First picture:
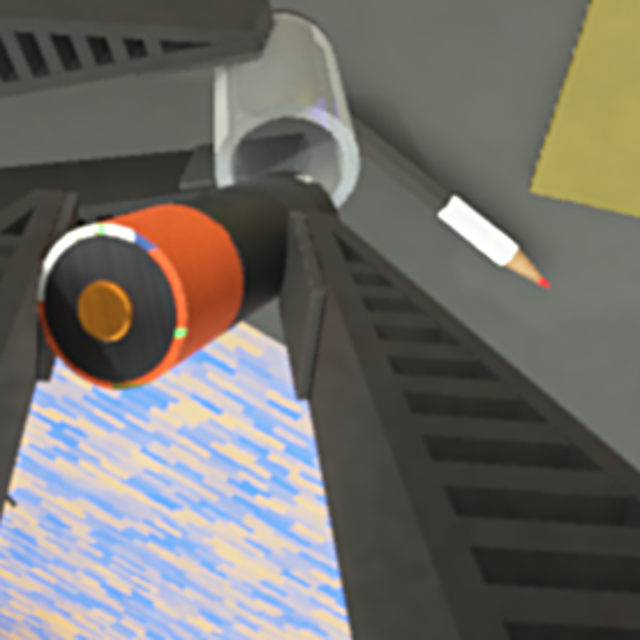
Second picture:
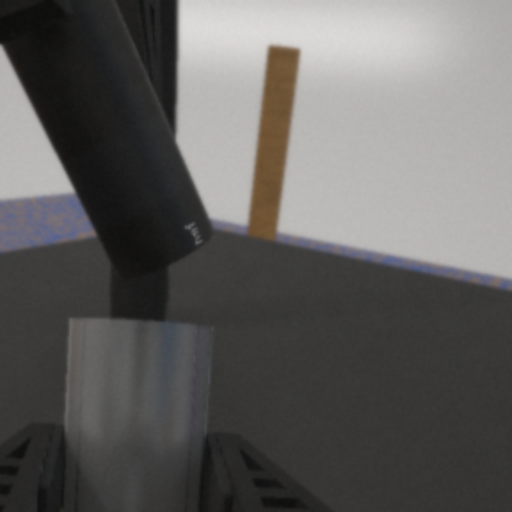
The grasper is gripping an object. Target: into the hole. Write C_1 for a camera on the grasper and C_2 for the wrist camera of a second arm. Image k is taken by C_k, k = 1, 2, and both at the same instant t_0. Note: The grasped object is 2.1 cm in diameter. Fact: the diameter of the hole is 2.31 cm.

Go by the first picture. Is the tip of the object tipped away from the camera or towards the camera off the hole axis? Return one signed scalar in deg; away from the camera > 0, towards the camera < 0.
29

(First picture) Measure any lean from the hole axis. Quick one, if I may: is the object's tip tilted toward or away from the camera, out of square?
Away

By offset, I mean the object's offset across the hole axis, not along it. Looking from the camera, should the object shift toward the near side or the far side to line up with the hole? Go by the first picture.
Near side

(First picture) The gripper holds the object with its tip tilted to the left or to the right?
The tip is tilted to the right.

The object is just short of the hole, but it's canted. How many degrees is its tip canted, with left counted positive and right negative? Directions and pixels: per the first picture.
-19°

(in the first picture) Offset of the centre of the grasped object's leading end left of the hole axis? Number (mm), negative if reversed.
1.4

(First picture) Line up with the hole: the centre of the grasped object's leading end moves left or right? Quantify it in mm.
1.4 mm right
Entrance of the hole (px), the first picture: (287, 167)
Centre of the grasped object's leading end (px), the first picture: (287, 224)
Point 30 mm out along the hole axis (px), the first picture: (298, 258)
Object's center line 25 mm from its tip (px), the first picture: (239, 247)
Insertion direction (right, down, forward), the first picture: [0.00, -0.56, 0.83]
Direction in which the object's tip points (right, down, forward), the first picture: [0.39, -0.14, 0.91]
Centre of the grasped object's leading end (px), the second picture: (166, 255)
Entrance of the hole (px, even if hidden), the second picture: (141, 323)
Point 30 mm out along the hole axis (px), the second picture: (150, 169)
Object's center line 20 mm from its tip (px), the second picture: (121, 158)
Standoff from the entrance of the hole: 13.3 mm
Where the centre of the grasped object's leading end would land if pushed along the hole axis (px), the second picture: (162, 324)
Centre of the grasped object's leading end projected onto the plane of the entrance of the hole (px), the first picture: (282, 187)

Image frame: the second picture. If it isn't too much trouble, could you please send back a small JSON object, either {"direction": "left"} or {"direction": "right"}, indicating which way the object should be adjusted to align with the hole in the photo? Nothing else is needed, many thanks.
{"direction": "left"}
